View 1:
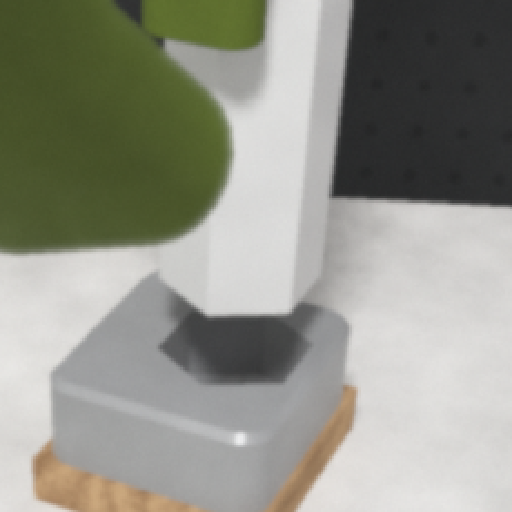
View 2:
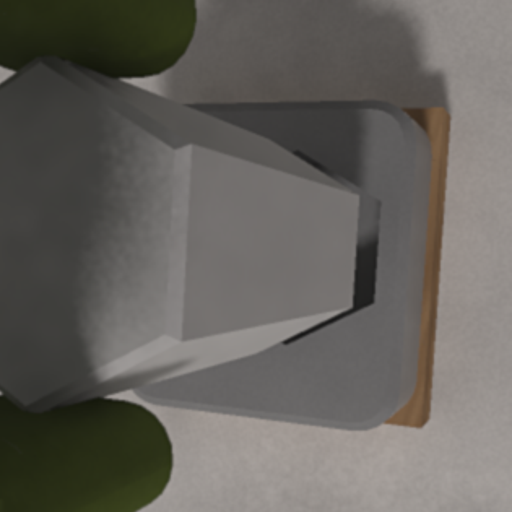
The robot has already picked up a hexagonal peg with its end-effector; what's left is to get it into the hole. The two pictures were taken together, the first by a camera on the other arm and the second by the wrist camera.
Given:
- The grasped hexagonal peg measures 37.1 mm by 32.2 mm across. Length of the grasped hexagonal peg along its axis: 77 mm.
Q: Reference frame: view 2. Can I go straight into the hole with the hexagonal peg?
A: Yes. It's lined up and straight, so guide it straight in.

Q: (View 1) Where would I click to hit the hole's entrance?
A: [235, 346]

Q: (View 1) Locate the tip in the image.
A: [239, 281]

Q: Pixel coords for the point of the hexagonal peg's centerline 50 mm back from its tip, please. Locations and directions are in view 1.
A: [255, 60]

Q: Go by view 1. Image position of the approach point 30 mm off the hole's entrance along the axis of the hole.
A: [243, 229]

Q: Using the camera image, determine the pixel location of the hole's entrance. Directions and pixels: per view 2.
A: [291, 248]

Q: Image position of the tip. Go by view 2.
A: [264, 247]

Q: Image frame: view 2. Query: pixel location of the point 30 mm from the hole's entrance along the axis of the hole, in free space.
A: [241, 245]

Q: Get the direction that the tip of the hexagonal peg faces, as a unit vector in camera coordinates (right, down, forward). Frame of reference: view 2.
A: [0.43, -0.03, 0.90]

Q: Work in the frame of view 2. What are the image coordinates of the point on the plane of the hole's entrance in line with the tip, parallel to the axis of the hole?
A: [291, 248]

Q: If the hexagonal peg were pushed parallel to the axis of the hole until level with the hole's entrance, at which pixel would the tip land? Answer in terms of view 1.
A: [235, 346]

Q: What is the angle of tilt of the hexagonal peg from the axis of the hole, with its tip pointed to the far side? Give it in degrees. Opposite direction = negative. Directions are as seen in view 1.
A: 0

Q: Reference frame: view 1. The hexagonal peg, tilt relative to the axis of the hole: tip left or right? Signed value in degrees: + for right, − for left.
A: 0
